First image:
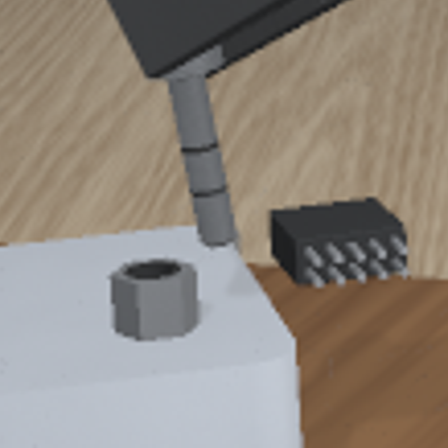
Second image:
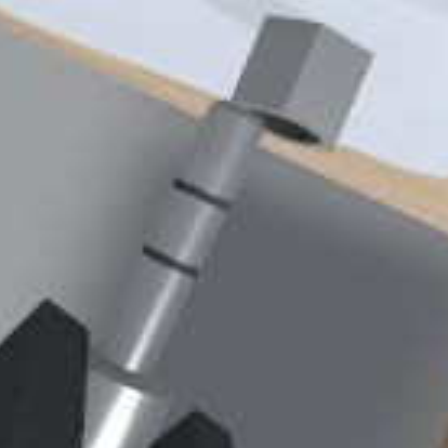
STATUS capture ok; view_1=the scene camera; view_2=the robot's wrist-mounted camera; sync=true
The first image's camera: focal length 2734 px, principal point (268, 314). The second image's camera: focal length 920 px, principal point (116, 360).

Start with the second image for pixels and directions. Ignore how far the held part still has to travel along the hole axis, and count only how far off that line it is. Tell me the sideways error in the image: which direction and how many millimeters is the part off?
Left, 4.8 mm
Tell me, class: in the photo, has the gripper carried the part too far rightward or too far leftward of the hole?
It has carried it too far leftward.
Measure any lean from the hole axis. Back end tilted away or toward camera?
away
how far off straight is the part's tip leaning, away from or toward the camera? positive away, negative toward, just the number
-7°
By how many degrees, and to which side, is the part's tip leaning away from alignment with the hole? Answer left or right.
2 degrees, right
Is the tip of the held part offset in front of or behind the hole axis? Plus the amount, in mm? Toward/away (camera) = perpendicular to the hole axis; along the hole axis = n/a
in front, 11.6 mm
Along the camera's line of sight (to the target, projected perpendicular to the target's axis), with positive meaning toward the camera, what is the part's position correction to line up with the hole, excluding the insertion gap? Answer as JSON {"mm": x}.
{"mm": -11.6}
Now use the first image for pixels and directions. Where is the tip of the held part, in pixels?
(219, 243)
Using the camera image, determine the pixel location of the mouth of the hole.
(152, 270)
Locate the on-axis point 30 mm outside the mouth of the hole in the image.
(139, 93)
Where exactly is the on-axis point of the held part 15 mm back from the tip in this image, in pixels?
(202, 157)
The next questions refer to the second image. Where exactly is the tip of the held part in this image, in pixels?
(242, 108)
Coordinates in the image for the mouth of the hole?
(282, 127)
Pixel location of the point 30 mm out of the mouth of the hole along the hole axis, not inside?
(178, 368)
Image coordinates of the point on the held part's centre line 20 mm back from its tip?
(159, 285)
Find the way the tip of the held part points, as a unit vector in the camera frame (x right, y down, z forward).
[0.41, -0.89, -0.21]
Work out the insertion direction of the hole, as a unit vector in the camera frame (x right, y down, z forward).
[0.39, -0.92, -0.09]
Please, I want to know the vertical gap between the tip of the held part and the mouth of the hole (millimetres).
2.2 mm
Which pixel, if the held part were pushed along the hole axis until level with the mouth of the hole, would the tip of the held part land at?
(250, 87)
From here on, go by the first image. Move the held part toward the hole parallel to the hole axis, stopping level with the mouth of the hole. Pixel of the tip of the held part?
(220, 256)
